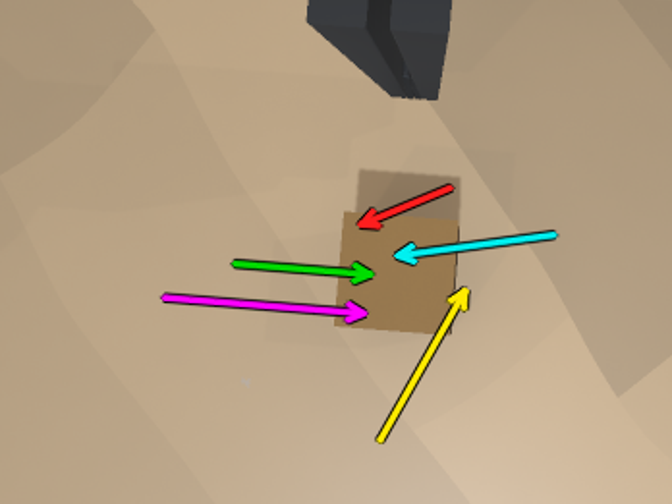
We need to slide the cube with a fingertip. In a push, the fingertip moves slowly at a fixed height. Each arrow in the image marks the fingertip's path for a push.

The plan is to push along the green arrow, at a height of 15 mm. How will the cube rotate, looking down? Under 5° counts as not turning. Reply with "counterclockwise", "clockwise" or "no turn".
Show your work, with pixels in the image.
The push goes from (235, 263) to (369, 274).
In the image, it goes mostly right.
The center of mass is at (401, 277).
The push's line passes through the center of mass.
Pushing right, through the center of mass, slides it with almost no turn.
Answer: no turn
